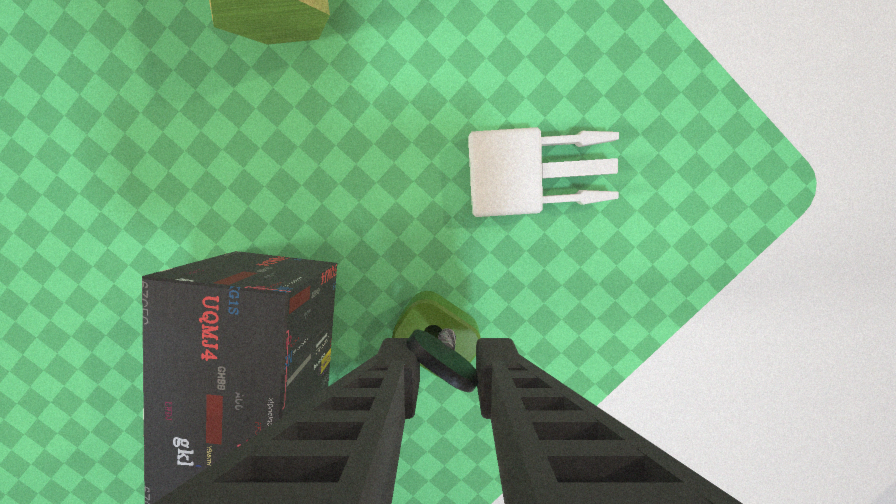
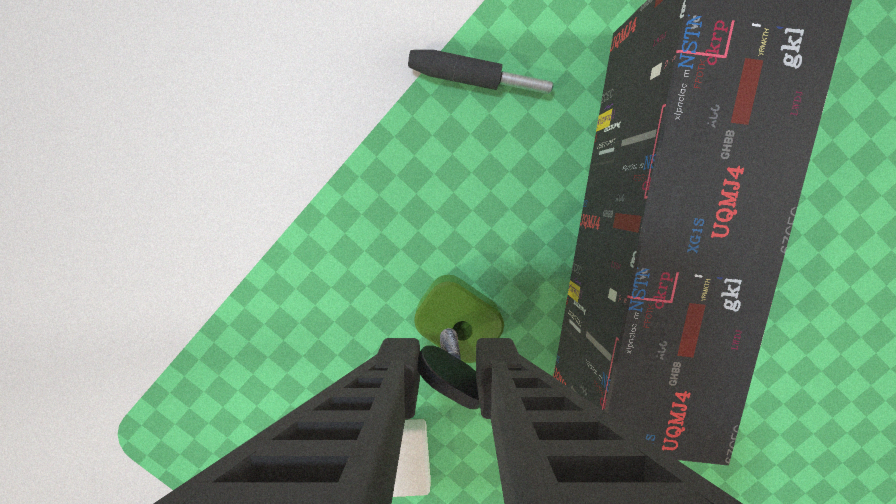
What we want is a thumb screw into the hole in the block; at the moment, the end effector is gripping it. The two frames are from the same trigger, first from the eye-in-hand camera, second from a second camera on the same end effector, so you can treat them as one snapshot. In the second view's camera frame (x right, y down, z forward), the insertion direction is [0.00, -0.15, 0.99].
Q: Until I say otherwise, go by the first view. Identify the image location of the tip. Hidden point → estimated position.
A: (447, 336)

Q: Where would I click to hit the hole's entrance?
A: (433, 334)

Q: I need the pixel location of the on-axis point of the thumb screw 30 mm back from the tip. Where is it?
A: (441, 369)

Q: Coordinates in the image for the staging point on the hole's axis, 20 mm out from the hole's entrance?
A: (430, 360)

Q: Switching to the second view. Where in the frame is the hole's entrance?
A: (462, 330)

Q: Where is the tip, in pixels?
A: (448, 335)

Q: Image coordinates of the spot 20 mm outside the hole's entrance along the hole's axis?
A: (465, 355)

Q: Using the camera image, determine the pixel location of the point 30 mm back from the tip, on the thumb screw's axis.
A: (454, 391)

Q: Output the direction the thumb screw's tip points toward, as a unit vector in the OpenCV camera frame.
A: [-0.04, -0.26, 0.96]

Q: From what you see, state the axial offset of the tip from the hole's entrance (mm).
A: 3.2 mm

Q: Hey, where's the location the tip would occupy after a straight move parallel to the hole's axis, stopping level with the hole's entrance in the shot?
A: (448, 332)

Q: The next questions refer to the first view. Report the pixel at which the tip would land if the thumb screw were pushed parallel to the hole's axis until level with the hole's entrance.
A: (447, 333)

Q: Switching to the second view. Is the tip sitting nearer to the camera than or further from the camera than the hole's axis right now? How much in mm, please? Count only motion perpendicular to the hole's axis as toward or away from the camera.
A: further, 0.2 mm

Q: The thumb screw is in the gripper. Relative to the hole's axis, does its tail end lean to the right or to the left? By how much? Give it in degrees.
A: right, 2°

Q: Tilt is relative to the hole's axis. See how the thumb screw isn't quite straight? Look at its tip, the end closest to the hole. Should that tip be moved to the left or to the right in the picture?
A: Right

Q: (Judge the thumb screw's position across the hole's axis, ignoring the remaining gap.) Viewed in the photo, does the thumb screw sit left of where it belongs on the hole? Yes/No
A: Yes

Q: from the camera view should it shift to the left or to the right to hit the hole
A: to the right

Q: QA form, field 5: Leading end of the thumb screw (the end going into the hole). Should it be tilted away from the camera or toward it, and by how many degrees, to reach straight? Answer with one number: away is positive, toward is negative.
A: 6°
